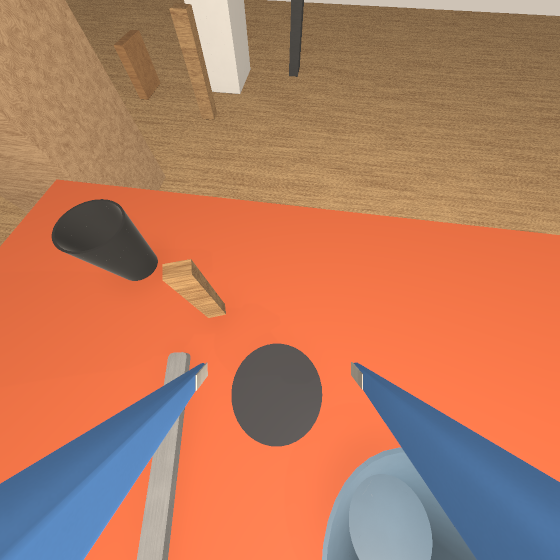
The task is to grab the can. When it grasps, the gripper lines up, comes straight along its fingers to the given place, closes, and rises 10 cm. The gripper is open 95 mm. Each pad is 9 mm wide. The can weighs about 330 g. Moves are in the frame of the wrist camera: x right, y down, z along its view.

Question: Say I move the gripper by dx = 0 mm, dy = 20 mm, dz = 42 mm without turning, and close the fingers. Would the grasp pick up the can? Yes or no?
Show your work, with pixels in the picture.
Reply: Open fingertips: (224, 371) and (334, 370)
Their height above the table: 96 mm
Way in: clear.
The fingers overlap it by 31 mm from their tips.
Width at the pads: 65 mm
Once gripped, the pads press on it head-on.
Weight: about 330 g
Center of mass: (277, 386)
The pads can hold that.
Answer: Yes

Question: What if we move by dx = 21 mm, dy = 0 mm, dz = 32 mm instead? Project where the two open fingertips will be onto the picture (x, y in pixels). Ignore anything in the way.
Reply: (247, 352) and (363, 352)

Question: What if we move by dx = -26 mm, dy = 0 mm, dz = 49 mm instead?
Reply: (197, 345) and (303, 345)

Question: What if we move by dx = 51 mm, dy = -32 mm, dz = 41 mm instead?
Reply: (284, 312) and (394, 311)

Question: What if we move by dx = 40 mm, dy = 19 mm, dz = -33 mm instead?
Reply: (265, 433) and (452, 432)

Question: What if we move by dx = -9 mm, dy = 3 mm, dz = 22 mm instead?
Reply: (206, 360) and (330, 359)

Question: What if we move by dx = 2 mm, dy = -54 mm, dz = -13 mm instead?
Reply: (203, 288) and (361, 288)

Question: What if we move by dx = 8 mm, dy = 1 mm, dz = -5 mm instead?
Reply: (217, 373) and (365, 372)

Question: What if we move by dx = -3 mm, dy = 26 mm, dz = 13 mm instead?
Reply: (210, 398) and (341, 397)
